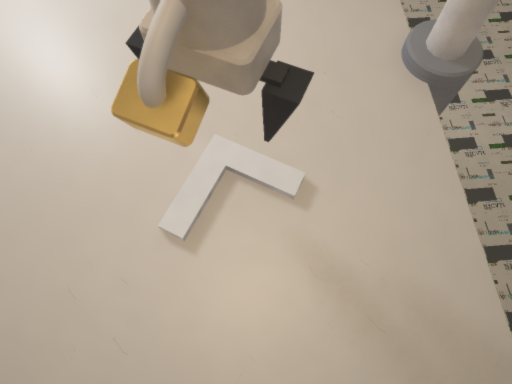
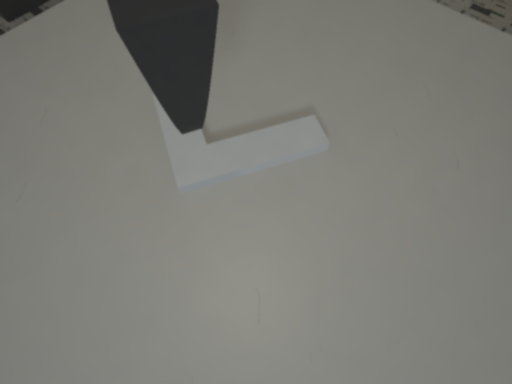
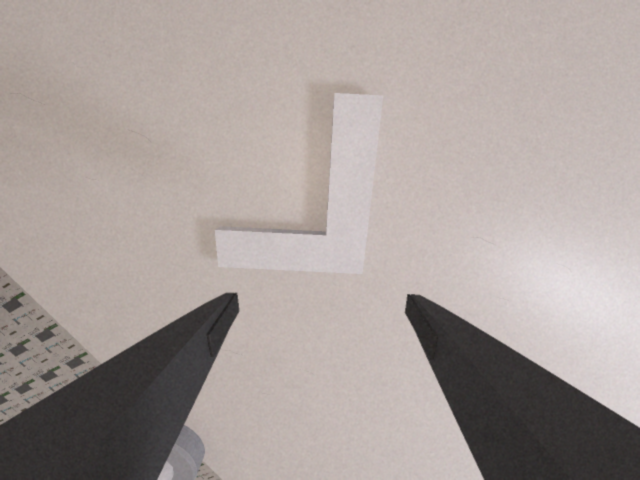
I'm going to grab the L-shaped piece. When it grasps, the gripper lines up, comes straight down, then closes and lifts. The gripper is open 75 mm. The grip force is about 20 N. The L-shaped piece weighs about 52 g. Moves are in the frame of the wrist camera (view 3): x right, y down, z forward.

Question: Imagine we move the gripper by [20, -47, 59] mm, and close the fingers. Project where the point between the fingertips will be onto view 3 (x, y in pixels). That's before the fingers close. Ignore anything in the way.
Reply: [349, 212]

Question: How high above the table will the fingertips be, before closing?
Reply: 7 mm

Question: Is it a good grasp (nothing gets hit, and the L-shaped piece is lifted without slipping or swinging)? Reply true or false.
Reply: true

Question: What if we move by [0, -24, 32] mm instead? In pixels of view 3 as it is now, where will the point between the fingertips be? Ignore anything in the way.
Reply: [321, 246]

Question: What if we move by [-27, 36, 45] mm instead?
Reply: [278, 339]
